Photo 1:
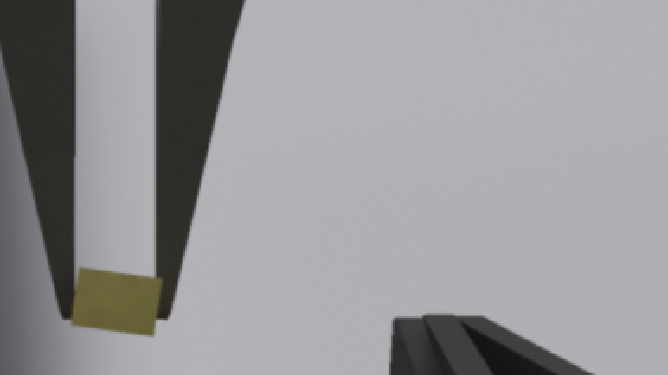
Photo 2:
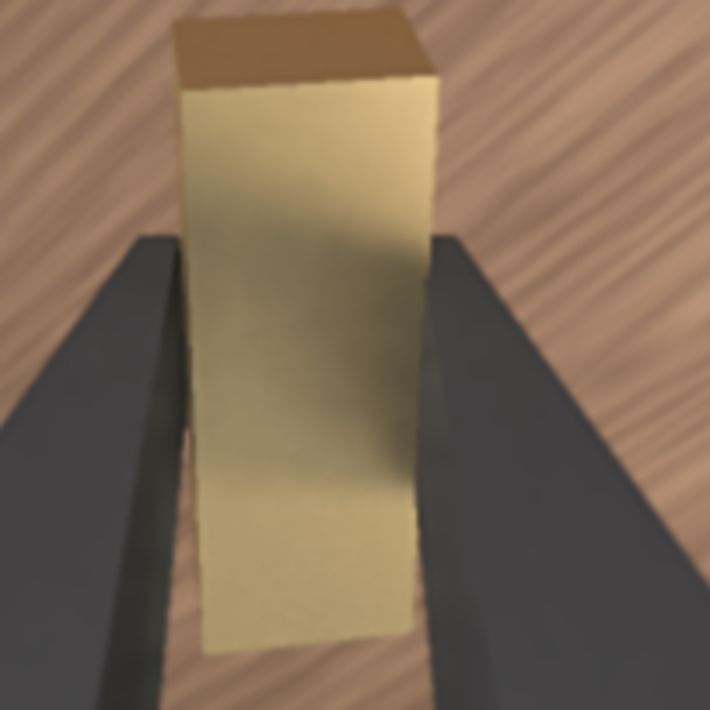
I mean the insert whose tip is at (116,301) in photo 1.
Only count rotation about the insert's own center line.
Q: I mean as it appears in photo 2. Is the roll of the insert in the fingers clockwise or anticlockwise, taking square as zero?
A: Anticlockwise
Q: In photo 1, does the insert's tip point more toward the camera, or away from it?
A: Toward
